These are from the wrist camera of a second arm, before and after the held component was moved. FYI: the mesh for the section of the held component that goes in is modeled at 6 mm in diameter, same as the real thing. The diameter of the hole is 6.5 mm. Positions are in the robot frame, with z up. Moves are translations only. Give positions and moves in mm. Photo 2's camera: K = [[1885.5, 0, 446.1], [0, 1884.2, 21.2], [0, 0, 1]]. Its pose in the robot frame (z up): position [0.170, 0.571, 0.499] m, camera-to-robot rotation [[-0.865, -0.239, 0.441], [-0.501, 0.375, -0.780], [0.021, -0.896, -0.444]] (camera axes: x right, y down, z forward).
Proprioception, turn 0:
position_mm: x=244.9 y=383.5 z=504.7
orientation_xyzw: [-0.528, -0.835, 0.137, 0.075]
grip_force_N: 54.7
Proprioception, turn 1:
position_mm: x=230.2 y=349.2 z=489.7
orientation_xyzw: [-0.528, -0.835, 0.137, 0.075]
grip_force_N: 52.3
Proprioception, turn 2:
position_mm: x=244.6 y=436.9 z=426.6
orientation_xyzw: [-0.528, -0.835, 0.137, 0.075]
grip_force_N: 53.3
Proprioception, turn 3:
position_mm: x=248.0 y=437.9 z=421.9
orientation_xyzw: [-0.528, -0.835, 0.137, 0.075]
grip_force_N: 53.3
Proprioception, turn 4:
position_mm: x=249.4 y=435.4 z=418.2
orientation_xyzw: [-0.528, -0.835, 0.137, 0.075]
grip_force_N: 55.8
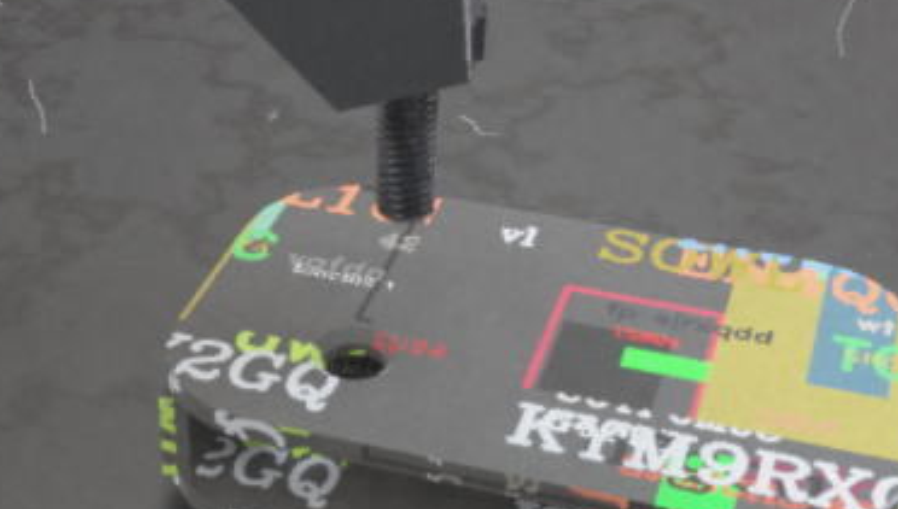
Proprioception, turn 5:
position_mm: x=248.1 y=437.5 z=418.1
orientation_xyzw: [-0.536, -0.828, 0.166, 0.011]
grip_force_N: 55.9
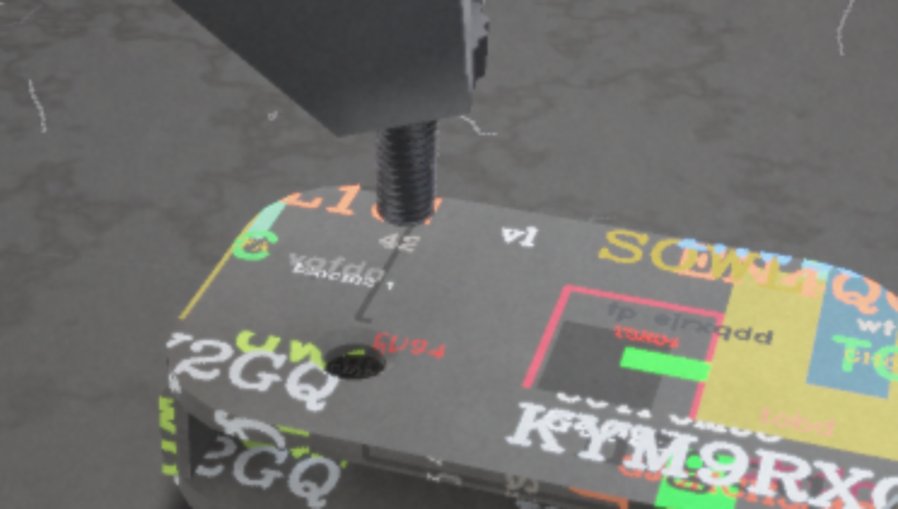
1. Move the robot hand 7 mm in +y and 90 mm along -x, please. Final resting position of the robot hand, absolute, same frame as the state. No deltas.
x=158.1 y=444.5 z=418.1
